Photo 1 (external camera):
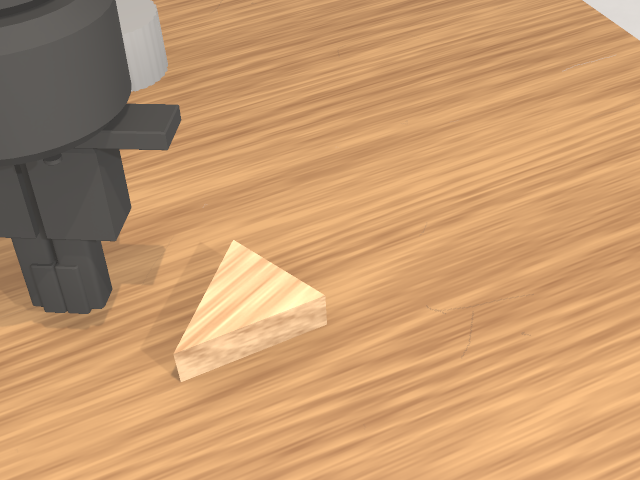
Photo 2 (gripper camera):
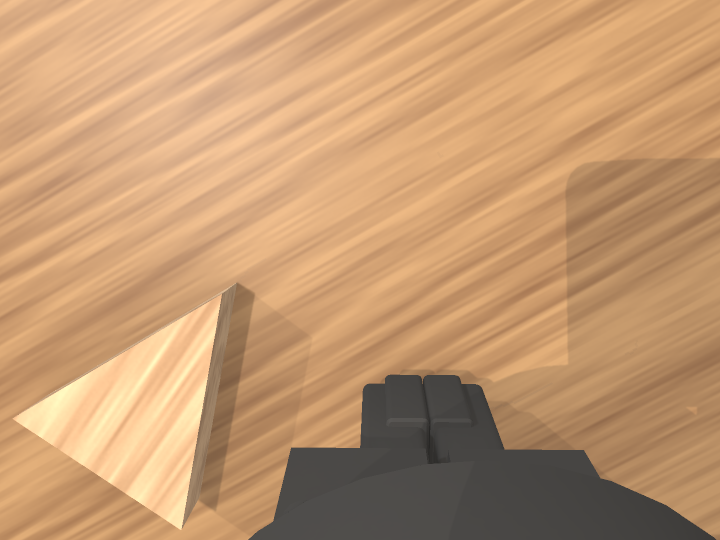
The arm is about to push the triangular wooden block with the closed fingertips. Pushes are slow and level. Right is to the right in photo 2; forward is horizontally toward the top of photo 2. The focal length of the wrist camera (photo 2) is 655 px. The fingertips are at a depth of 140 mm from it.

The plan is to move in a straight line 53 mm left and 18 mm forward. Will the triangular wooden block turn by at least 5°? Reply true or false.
true
